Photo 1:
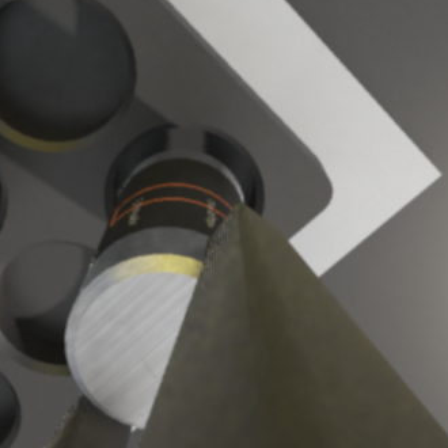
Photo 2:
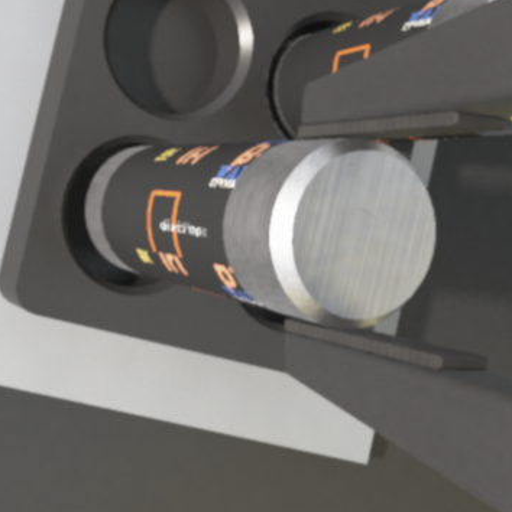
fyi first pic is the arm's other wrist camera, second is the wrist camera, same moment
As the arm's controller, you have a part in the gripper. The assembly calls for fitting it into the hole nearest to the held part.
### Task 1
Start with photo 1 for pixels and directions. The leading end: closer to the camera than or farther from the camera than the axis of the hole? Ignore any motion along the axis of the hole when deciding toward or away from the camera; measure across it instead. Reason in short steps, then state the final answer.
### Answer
Photo 1: leading end at [182, 206], hole at [184, 199]
Photo 2: leading end at [139, 208], hole at [138, 215]
Let g be the gap along the axis, d the offset away from photo 1's camera, and s the offset to the right in photo 1
s ≈ -0.5 mm
In photo 1 it looks 1.9 mm out along the axis: 0.38 g + 0.92 d = 1.9
In photo 2 it looks 0.1 mm out along the axis: 0.46 g - 0.49 d - 0.74 s = 0.1
Solving: g = 1.1 mm, d = 1.6 mm
So: farther

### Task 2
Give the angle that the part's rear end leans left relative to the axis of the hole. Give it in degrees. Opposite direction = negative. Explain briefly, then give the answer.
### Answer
Leading end at [182, 206]
50 mm back along its center line: [169, 300]
If it were straight, that would be at [176, 314]
The difference has a component of 7.4 px left
At about 5.48 px/mm, that's 7.4 / 5.48 = 1.4 mm
Its rear end leans asin(1.4 / 50) = 2° that way, so its leading end points right
So: 2
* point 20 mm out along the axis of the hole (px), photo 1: [182, 233]
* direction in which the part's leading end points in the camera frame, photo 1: [-0.01, -0.23, 0.97]
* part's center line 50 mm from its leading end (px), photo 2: [285, 225]
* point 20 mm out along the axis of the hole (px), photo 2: [181, 218]
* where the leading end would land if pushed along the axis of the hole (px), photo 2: [137, 208]
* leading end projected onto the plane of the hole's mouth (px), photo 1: [182, 205]

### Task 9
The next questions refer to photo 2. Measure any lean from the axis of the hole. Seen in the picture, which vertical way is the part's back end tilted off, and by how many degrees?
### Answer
Down, 2°

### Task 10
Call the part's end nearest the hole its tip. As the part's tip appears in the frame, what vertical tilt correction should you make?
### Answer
Tip tilted down
